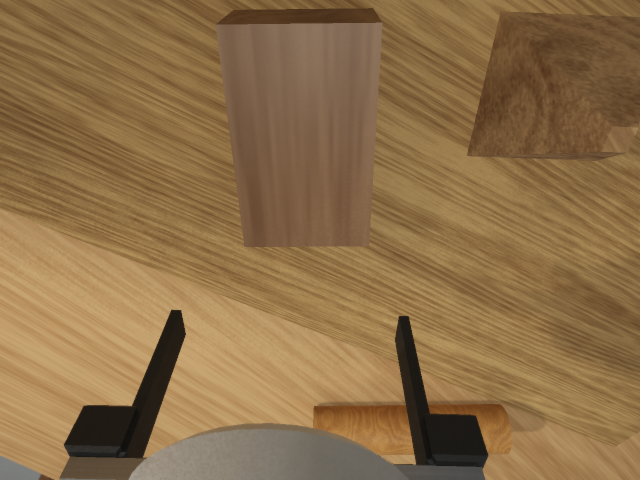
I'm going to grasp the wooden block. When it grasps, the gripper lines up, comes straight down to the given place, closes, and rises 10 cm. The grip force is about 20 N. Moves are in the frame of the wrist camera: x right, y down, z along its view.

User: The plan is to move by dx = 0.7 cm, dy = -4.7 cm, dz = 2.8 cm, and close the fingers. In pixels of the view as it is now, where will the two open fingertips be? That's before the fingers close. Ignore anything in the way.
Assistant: [222, 186] and [401, 191]

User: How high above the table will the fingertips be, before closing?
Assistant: 2.4 cm

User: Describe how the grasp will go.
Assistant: It's held firmly, and lifts cleanly.

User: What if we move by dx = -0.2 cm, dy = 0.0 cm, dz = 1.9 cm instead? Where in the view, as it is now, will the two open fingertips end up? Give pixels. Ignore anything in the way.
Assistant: [193, 311] and [382, 316]

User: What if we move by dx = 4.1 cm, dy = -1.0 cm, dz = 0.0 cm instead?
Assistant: [307, 289] and [519, 295]

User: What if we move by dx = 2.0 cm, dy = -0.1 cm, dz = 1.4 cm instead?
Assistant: [250, 310] and [444, 316]

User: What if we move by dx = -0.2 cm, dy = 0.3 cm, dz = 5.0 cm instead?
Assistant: [214, 307] and [373, 311]

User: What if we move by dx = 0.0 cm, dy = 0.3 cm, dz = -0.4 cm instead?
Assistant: [180, 331] and [398, 336]

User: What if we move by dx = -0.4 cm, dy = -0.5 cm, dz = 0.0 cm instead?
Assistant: [172, 306] and [384, 312]

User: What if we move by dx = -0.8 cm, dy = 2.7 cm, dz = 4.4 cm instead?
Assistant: [196, 365] and [360, 369]
